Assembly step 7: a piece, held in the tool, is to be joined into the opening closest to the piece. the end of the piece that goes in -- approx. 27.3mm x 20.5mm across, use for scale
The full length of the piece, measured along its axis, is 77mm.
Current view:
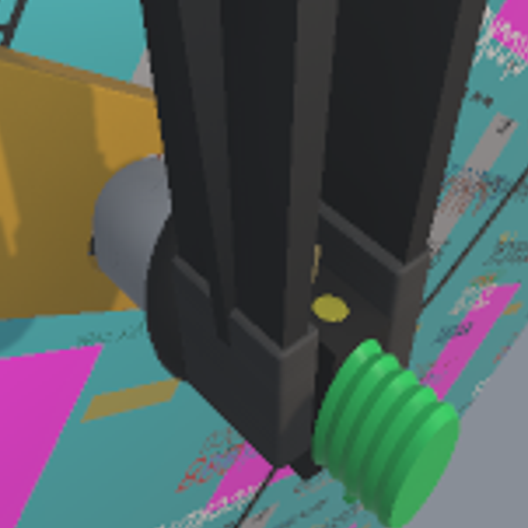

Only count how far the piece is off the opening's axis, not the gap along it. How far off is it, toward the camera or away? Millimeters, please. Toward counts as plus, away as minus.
+2.4 mm

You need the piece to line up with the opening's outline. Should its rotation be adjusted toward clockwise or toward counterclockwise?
It should be adjusted toward clockwise.

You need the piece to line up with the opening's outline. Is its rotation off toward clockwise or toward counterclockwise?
It's off toward counterclockwise.

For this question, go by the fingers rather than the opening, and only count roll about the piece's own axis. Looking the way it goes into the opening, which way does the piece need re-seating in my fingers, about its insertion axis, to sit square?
Counterclockwise

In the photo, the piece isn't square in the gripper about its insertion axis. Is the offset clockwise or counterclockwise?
Clockwise

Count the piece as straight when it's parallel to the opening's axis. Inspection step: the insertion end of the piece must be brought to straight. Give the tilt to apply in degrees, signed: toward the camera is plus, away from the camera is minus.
7°

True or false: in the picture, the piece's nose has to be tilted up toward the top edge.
False
